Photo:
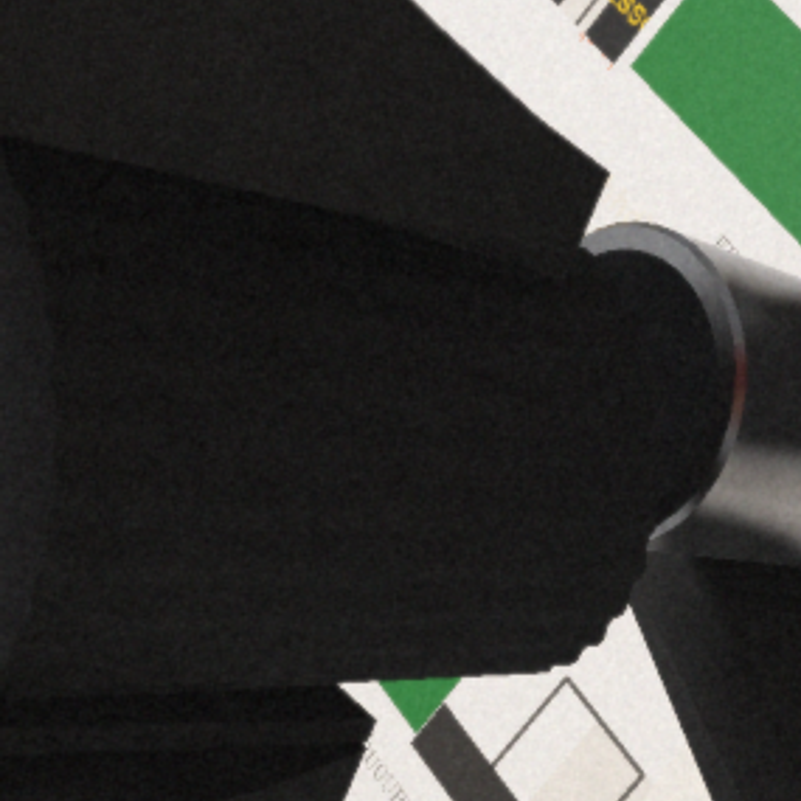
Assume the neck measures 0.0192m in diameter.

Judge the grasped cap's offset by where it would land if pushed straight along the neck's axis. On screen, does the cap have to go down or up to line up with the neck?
Up

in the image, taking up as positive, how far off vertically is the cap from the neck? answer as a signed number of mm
-5.1 mm

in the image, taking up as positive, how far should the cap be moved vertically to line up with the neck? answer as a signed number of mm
+5.1 mm

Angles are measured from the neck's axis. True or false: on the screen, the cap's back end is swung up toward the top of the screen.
False

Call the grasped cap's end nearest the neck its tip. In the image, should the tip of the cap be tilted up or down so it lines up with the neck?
down

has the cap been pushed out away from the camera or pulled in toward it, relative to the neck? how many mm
pushed out away from the camera, 1.7 mm

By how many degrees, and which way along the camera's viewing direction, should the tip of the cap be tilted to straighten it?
7° away from the camera
